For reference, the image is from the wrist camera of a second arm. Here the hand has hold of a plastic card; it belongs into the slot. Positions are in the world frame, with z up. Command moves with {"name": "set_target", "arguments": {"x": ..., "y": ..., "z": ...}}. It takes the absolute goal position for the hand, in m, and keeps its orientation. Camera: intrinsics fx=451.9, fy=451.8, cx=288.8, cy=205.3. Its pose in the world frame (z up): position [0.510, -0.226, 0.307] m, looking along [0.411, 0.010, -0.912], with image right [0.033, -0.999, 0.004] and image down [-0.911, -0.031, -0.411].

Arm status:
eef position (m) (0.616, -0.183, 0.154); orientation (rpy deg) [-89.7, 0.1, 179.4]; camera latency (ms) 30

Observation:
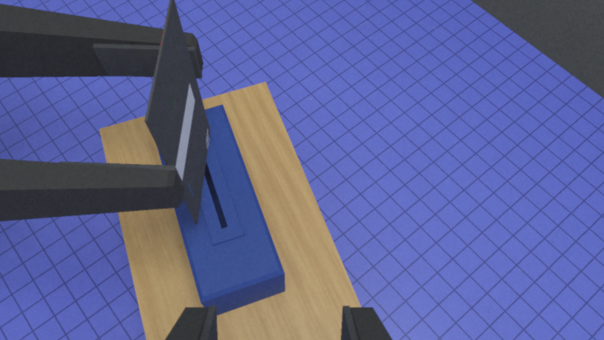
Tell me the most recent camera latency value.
30 ms
